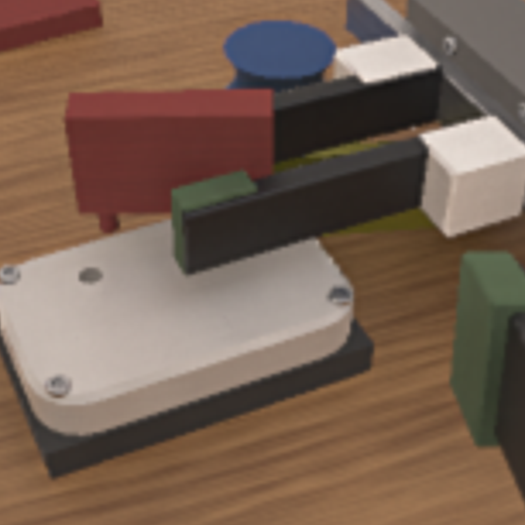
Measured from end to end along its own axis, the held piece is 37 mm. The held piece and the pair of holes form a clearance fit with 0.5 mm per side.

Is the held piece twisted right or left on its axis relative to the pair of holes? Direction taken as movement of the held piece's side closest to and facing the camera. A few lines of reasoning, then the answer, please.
Across its leading end, its midline runs from [100, 228] to [256, 227]
Matched to the pair of holes, that would run from [104, 251] to [249, 205]
So it's rolled about 25° left
So: left
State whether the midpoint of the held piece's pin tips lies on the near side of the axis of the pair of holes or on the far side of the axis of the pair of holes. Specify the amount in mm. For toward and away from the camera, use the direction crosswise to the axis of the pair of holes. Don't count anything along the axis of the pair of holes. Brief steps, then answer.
Leading end at [178, 227], pair of holes at [154, 256]
Gap along the axis ≈ 6.3 mm
Pushed straight in, it lands at [179, 247]
Its miss has a component of 7.8 px to the far side
Scale that way ≈ 2.73 px/mm
Offset = 7.8 / 2.73 = 2.9 mm
So: far side, 2.9 mm
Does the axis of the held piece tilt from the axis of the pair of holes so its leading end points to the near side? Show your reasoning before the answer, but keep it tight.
Leading end at [178, 227]
30 mm back along its center line: [170, 128]
If it were straight, that would be at [173, 124]
The difference has a component of 3.5 px to the near side
At about 2.57 px/mm, that's 3.5 / 2.57 = 1.4 mm
Its upper end leans asin(1.4 / 30) = 3° that way, so its leading end points to the far side
So: no
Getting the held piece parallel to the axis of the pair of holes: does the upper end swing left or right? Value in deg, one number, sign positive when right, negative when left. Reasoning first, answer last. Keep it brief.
Leading end at [178, 227]
30 mm back along its center line: [170, 128]
If it were straight, that would be at [173, 124]
The difference has a component of 3.5 px left
At about 4.52 px/mm, that's 3.5 / 4.52 = 0.8 mm
Its upper end leans asin(0.8 / 30) = 2° that way, so its leading end points right
So: 2
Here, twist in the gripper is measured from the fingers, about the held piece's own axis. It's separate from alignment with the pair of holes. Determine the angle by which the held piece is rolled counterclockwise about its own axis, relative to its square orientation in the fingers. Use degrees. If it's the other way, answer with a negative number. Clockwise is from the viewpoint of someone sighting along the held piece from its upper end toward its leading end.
-25
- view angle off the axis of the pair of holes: 48°
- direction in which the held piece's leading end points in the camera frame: [0.03, 0.66, 0.75]
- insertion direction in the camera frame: [0.01, 0.69, 0.72]
